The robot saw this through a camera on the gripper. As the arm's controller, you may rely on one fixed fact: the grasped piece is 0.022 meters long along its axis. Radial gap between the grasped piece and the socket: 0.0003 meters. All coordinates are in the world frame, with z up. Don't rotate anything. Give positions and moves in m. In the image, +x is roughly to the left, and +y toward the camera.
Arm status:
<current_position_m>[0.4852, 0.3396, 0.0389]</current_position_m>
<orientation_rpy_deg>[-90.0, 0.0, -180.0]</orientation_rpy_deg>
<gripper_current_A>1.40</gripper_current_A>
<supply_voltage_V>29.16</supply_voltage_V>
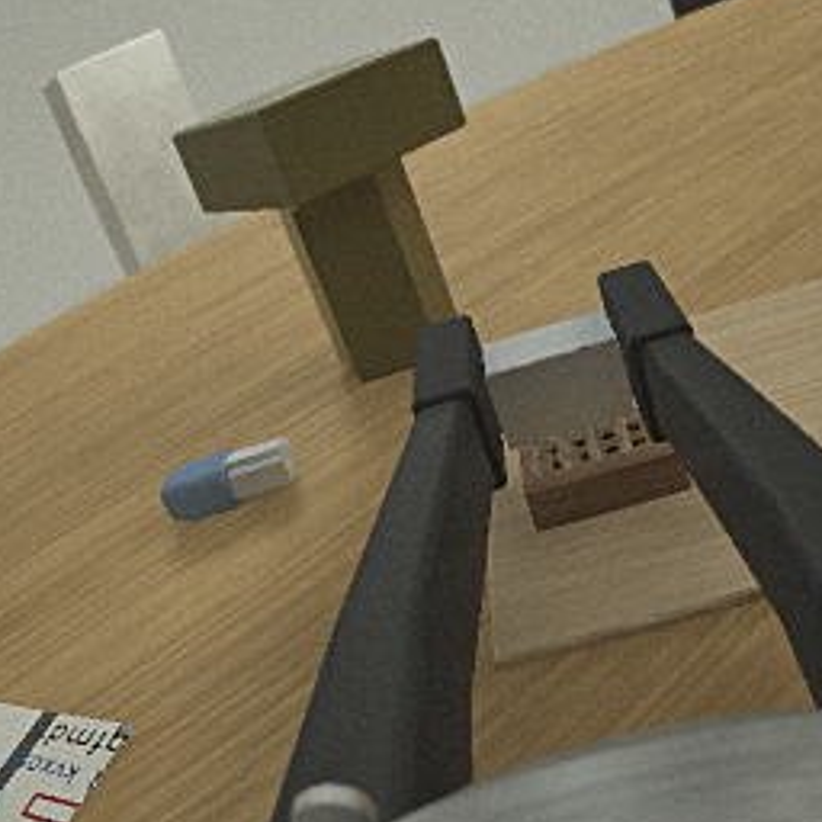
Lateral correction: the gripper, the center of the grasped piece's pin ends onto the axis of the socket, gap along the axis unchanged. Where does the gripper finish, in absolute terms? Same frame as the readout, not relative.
[0.4820, 0.3263, 0.0389]

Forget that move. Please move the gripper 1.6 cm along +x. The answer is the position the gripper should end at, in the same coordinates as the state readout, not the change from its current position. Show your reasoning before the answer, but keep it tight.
Now at [0.4852, 0.3396, 0.0389]
Move by [0.0160, 0.0000, 0.0000]
x: 0.4852 + 0.0160 = 0.5012
y: 0.3396 + 0.0000 = 0.3396
z: 0.0389 + 0.0000 = 0.0389
Final answer: [0.5012, 0.3396, 0.0389]
